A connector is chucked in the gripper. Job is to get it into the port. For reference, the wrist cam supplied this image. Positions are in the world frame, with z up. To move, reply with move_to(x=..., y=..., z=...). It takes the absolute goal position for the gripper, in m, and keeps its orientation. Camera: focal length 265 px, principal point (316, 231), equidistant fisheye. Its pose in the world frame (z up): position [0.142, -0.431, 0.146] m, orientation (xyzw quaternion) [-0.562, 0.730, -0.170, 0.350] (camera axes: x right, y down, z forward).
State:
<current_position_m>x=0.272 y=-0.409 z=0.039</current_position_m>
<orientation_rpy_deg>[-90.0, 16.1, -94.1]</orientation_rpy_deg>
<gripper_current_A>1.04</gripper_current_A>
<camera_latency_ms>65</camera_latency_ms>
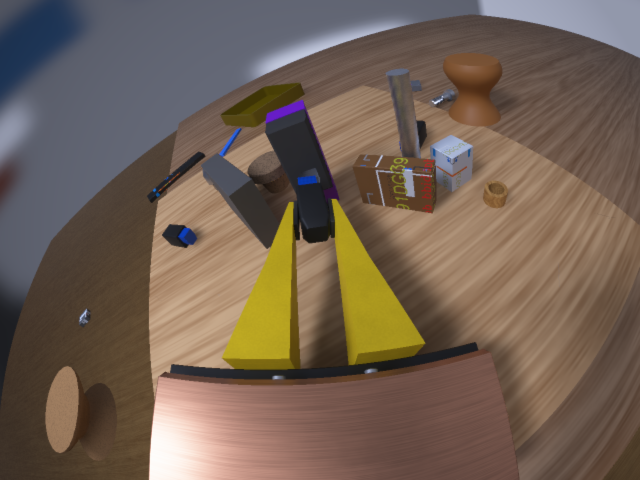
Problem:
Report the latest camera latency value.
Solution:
65 ms

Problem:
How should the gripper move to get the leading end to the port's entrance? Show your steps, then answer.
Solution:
Now at x=0.272 y=-0.409 z=0.039
Move by x=0.005 y=-0.003 z=0.000
x: 0.272 + 0.005 = 0.277
y: -0.409 - 0.003 = -0.412
z: 0.039 + 0.000 = 0.039
Answer: move_to(x=0.277, y=-0.412, z=0.039)
